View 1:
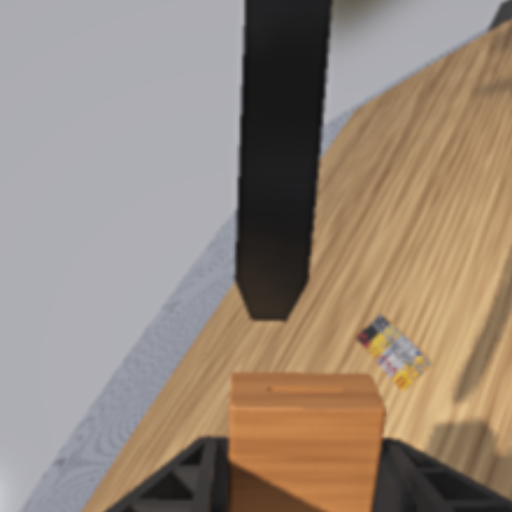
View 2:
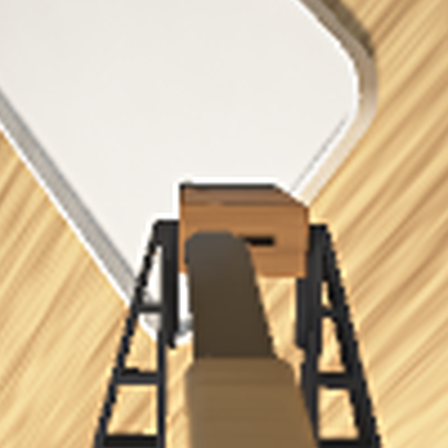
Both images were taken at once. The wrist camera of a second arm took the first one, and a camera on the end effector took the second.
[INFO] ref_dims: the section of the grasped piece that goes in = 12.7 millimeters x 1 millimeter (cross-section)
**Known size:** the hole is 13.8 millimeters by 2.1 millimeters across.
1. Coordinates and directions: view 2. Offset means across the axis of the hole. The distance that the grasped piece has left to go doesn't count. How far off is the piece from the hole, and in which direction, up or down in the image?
2.8 mm up

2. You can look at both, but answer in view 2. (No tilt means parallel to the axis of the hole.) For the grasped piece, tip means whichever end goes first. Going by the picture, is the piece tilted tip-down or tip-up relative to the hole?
tip-up

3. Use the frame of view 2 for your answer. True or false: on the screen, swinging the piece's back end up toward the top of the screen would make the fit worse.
False

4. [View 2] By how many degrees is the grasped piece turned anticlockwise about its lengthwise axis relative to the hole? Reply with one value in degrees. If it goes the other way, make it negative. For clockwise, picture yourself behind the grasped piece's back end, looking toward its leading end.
0

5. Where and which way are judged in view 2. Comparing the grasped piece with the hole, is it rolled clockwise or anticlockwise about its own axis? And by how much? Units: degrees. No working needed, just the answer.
0°
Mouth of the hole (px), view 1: (305, 389)
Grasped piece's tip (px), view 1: (268, 320)
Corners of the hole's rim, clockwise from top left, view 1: (267, 386), (342, 387), (344, 392), (267, 391)
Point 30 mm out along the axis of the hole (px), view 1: (314, 223)
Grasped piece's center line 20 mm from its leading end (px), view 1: (275, 213)
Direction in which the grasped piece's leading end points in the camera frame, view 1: [-0.04, 0.82, 0.57]
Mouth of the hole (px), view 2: (244, 240)
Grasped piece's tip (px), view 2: (213, 232)
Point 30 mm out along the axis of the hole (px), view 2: (253, 256)
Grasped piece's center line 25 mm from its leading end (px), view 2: (220, 271)
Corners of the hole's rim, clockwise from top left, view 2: (211, 234), (276, 235), (276, 245), (211, 244)
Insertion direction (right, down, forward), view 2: [-0.02, -0.27, 0.96]
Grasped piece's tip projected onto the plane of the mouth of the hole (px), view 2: (211, 226)
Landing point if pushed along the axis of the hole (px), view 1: (266, 382)
